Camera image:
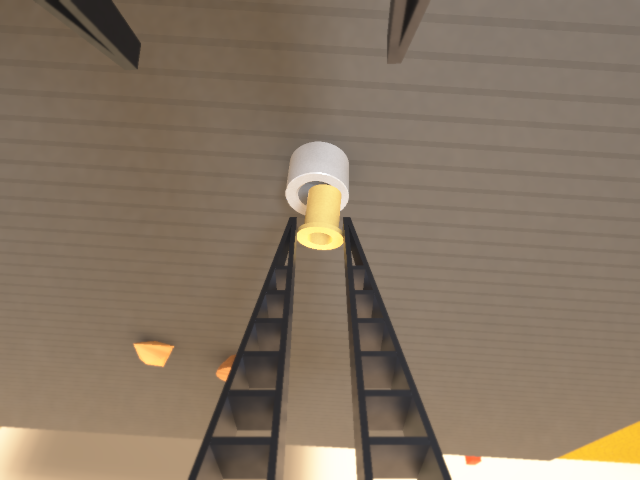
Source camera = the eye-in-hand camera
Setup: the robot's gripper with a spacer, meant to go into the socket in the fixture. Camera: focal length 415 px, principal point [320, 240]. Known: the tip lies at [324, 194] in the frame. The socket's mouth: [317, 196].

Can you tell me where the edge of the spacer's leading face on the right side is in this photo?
[341, 196]

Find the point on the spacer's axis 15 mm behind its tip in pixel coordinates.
[321, 226]

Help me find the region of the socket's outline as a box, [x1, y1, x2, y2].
[298, 182, 336, 210]

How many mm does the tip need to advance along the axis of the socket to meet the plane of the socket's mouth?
10.5 mm

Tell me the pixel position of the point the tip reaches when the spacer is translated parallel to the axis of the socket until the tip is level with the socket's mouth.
[325, 176]

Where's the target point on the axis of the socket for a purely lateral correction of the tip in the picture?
[315, 214]

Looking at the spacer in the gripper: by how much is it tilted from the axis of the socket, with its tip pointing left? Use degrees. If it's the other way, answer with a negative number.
-2

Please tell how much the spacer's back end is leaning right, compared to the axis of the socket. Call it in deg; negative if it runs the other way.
-2

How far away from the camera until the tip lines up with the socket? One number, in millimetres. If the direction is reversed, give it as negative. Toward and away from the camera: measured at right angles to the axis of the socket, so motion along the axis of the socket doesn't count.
12.4

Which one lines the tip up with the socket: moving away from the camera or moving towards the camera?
away

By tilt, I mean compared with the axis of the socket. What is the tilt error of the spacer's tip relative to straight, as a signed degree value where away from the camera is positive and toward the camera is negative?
-11°

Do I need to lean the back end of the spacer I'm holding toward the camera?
Yes.

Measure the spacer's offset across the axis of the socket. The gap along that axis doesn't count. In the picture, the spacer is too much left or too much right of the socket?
Too much right
